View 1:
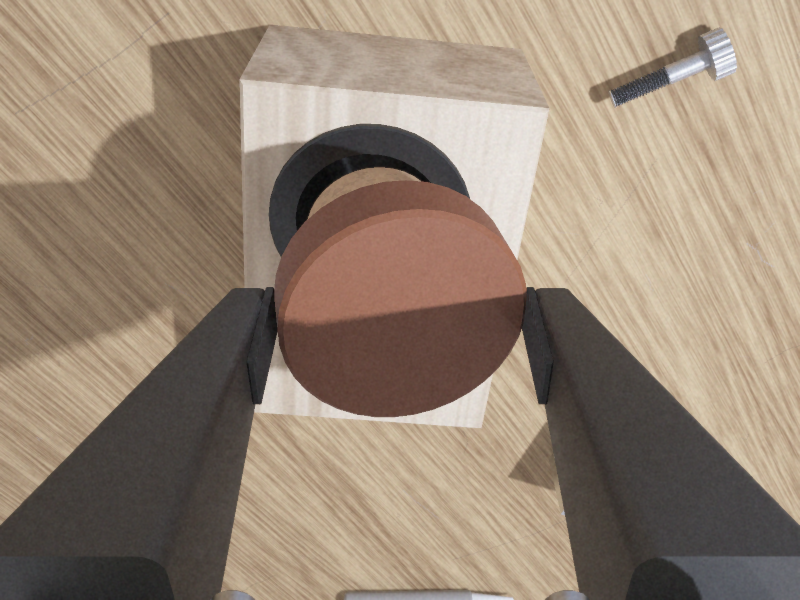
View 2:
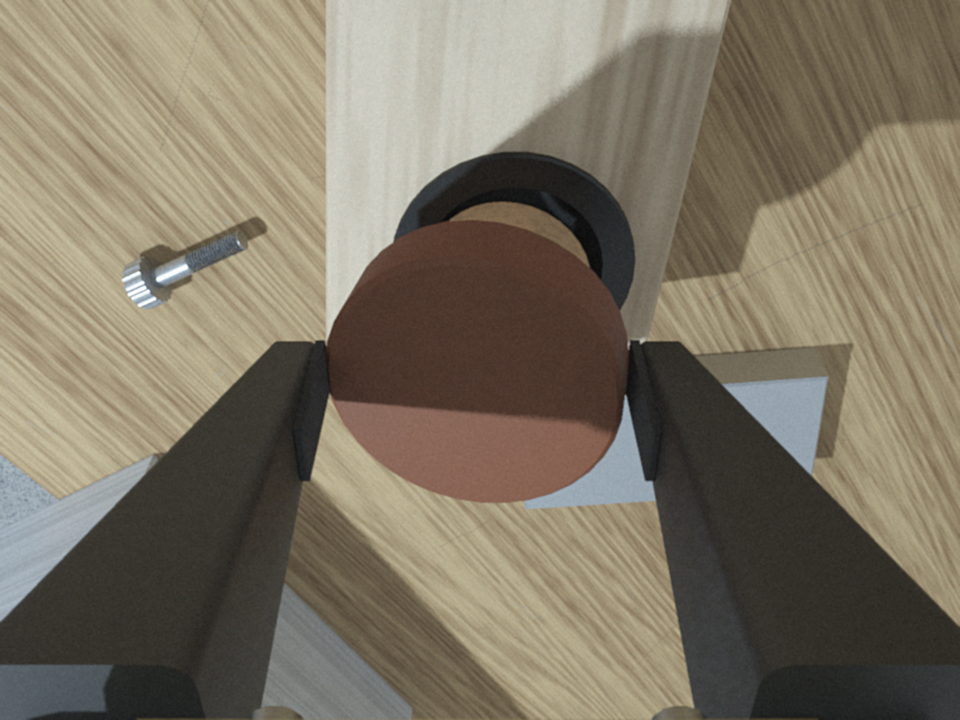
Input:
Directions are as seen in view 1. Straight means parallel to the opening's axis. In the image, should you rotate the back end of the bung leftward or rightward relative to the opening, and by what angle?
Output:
Leftward, 11°
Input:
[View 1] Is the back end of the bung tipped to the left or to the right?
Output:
right
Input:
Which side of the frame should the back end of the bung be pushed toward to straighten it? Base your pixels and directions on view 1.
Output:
Left
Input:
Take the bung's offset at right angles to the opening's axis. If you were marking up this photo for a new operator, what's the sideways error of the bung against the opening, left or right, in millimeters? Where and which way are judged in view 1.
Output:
Right, 1.0 mm
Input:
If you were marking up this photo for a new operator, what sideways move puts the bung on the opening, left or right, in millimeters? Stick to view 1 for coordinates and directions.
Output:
Left, 1.0 mm
